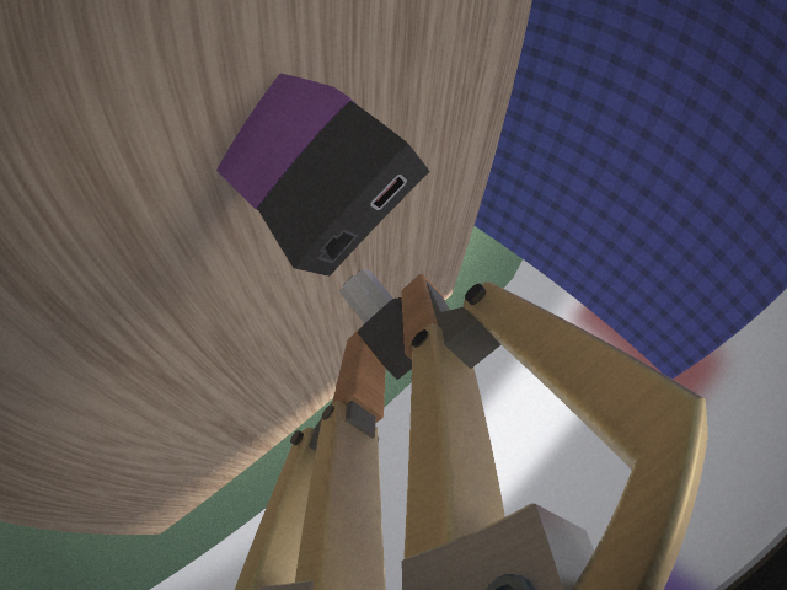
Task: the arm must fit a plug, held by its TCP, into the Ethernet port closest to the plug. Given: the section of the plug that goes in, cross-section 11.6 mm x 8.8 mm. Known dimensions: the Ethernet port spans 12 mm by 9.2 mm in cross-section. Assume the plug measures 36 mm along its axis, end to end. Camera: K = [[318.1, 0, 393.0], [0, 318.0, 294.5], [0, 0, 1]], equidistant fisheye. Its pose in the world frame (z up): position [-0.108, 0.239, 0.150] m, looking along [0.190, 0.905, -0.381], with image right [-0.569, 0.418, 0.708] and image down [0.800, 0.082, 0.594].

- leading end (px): (354, 280)
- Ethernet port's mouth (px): (338, 246)
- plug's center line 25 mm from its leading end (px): (399, 336)
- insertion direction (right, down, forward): [-0.59, -0.73, 0.34]
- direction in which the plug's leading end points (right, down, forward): [-0.63, -0.76, 0.18]

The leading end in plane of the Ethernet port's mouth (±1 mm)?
no
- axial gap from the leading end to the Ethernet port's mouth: 12.3 mm
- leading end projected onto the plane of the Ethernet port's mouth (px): (336, 256)

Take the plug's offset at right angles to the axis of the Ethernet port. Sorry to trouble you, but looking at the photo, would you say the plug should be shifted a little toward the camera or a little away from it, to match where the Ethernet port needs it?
toward

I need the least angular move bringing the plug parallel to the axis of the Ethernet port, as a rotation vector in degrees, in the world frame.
[9, -2, -2]

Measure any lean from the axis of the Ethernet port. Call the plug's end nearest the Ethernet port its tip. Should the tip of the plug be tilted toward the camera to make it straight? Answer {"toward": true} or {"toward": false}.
{"toward": false}

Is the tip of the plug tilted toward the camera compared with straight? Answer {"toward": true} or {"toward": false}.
{"toward": true}

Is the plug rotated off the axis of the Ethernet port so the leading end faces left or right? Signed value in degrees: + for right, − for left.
-1.5

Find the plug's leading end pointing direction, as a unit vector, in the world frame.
[-0.22, -0.16, -0.96]

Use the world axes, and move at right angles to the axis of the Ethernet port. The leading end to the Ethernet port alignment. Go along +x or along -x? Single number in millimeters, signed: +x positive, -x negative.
-3.7

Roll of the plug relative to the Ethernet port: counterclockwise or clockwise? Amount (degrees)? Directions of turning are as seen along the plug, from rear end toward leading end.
0.0 degrees

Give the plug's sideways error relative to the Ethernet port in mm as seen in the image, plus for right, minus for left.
-2.5 mm

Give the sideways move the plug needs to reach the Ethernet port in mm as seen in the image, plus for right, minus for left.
+2.5 mm
